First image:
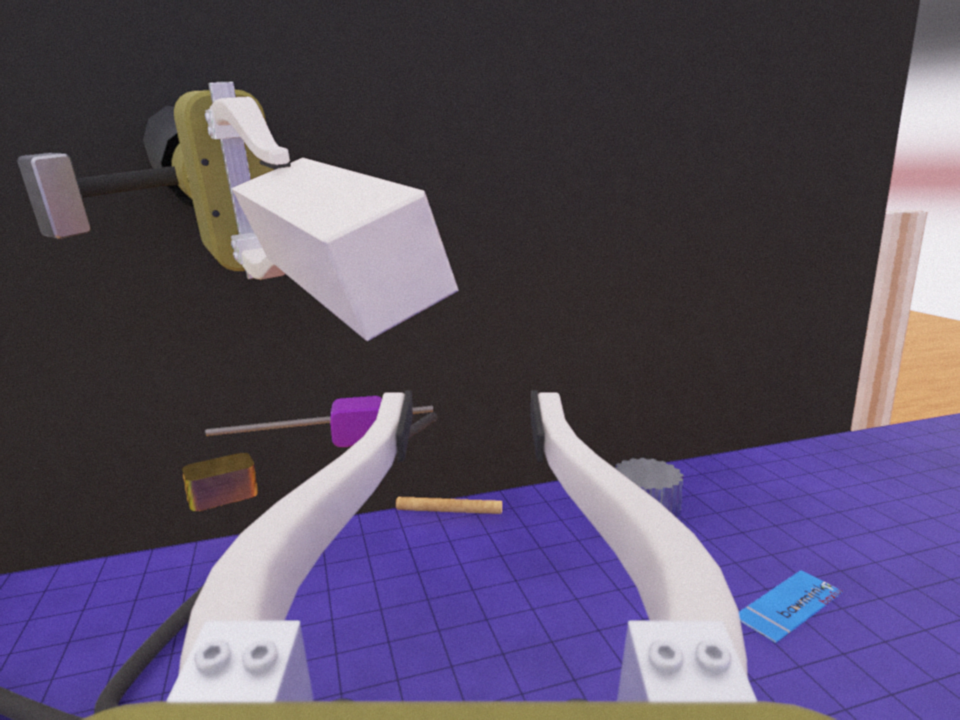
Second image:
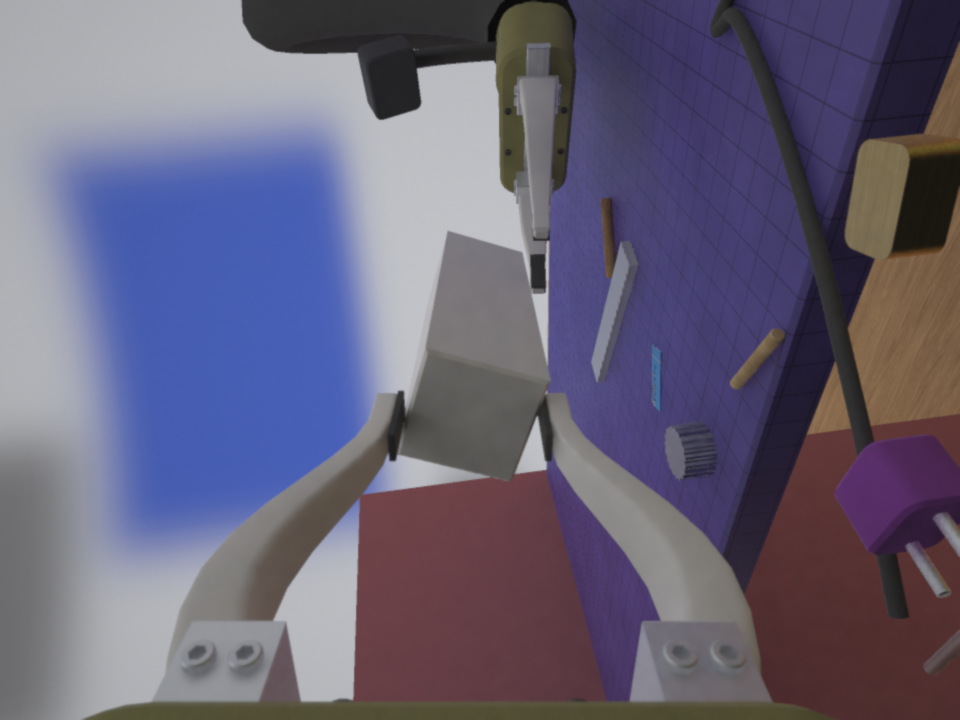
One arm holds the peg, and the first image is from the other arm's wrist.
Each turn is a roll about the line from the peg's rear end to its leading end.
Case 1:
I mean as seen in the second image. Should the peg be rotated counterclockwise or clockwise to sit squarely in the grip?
Counterclockwise
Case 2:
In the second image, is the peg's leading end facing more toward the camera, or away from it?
Away
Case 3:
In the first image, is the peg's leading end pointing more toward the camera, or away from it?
Toward
